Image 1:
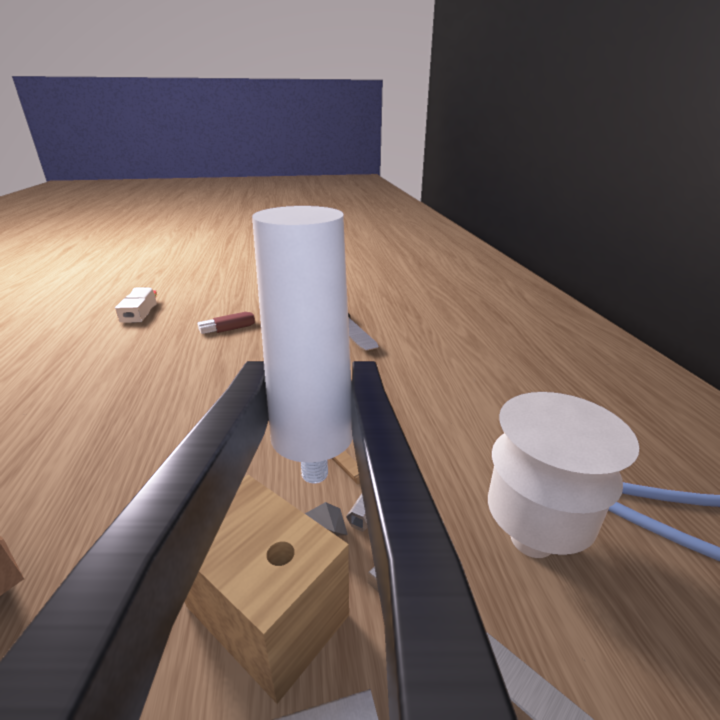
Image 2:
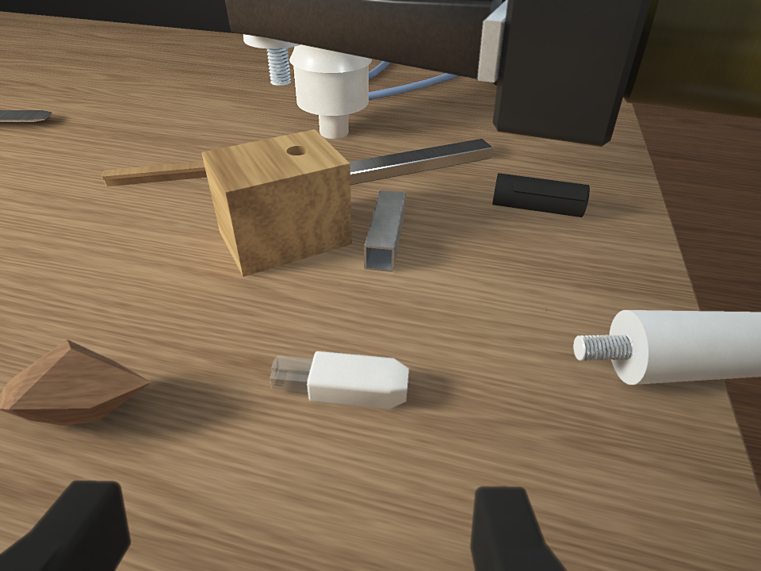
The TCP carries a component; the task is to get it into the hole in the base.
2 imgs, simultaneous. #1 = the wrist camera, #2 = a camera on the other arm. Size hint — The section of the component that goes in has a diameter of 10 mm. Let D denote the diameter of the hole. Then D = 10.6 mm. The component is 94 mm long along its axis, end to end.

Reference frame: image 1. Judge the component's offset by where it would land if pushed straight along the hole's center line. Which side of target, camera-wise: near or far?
Far.
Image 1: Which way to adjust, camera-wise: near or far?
Near.
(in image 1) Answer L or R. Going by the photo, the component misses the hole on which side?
R
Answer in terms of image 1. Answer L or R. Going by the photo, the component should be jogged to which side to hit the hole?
L
